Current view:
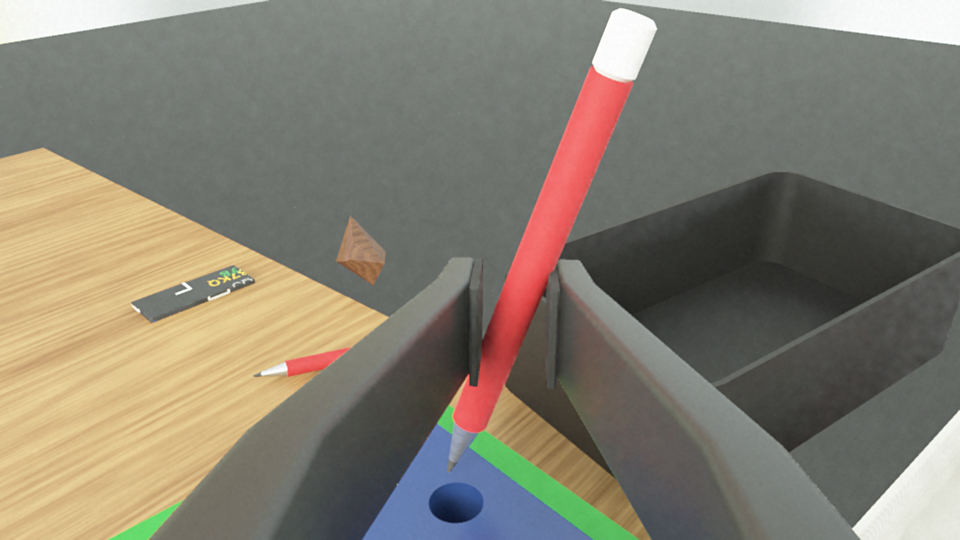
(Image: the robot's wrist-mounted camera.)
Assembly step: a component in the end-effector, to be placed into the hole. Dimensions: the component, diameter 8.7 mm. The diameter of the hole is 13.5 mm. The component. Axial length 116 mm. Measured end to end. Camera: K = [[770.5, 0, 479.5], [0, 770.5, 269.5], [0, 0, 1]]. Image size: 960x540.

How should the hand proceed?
Tilt the component's top 19° left, pivoting on its bottom. Move the component 8.1 mm to the near side. Then guide it straight in.

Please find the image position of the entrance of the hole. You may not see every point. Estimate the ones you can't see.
(456, 502)

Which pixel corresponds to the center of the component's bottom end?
(448, 471)

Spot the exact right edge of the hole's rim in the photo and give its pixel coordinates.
(483, 501)

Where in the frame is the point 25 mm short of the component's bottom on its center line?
(480, 394)

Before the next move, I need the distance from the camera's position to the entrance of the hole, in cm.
19.6 cm

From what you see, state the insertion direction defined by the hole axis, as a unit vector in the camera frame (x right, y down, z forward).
[0.01, 0.88, 0.48]

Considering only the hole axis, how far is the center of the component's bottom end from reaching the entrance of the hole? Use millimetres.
2.6 mm

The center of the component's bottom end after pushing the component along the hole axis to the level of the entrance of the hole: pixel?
(449, 478)

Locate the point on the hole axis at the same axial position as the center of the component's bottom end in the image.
(455, 494)

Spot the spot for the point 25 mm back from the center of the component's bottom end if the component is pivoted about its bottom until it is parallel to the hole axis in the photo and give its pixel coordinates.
(446, 391)

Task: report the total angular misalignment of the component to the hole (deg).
19
